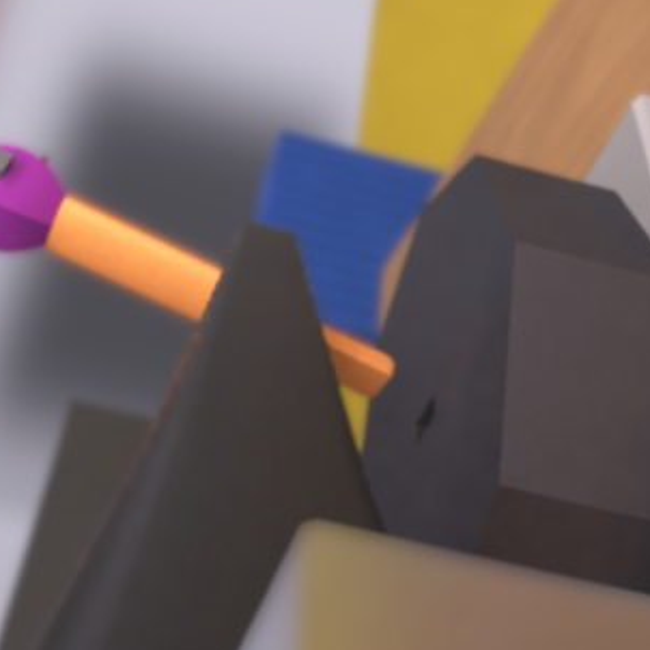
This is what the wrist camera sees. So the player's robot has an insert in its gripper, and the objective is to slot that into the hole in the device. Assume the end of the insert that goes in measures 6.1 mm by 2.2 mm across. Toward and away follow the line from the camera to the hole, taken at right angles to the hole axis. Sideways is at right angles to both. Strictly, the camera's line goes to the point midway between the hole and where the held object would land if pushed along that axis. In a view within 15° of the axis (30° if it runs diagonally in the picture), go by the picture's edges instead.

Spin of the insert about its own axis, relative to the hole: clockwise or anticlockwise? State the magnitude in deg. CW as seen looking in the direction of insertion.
3 degrees clockwise

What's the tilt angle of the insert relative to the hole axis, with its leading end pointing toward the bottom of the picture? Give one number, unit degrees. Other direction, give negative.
11

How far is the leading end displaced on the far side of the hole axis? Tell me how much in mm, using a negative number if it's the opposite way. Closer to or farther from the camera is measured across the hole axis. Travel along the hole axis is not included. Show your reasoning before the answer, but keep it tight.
Leading end at x=383, y=380, hole at x=423, y=421
Gap along the axis ≈ 4.6 mm
Pushed straight in, it lands at x=422, y=389
Its miss has a component of 6.9 px further from the camera
Scale that way ≈ 2.53 px/mm
Offset = 6.9 / 2.53 = 2.7 mm
=> 2.7

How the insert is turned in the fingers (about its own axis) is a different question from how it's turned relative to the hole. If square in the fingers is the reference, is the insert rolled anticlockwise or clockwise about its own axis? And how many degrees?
8 degrees clockwise
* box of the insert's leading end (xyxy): [373, 361, 394, 398]
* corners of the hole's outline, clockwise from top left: x=433, y=394, x=433, y=415, x=414, y=447, x=414, y=426
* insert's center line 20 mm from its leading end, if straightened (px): x=213, y=338
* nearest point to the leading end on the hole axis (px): x=384, y=411
